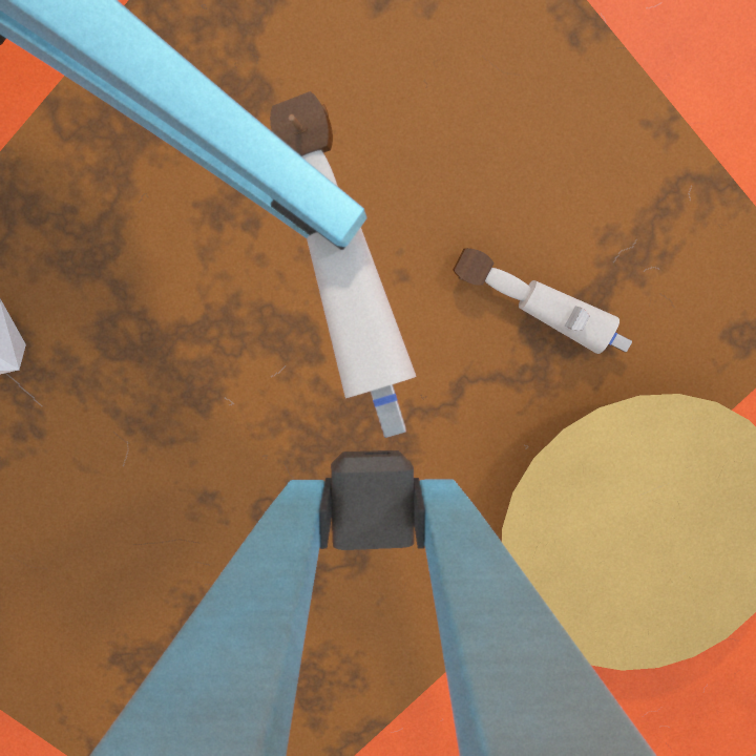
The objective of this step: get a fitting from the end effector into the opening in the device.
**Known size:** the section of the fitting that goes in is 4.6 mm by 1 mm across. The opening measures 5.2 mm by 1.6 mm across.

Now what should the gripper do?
Tilt the fitting's rear end 17 deg to the right and 5 deg nearer to the camera, pivoting on its tip. Roll it 14 deg anticlockwise, as seen from its rear end. Move the fitting 3.6 mm to the left and 2.0 mm nearer to the camera. Then slide it straight in.
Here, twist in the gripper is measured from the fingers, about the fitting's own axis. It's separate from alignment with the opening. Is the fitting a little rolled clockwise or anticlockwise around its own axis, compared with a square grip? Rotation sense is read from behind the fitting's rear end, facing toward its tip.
clockwise
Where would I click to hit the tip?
[395, 434]
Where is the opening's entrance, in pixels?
[377, 453]
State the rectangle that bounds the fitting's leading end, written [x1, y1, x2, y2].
[384, 431, 407, 438]
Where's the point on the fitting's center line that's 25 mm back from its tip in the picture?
[357, 309]
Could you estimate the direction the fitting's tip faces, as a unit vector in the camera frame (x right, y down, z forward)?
[0.29, 0.96, 0.00]
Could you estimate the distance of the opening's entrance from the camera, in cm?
12.7 cm
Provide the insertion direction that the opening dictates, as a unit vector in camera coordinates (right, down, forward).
[0.01, 0.99, 0.10]
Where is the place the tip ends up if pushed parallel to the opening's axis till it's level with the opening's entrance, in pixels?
[395, 450]
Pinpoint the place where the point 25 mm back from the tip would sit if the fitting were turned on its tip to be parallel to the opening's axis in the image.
[394, 303]
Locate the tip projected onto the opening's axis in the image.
[376, 436]
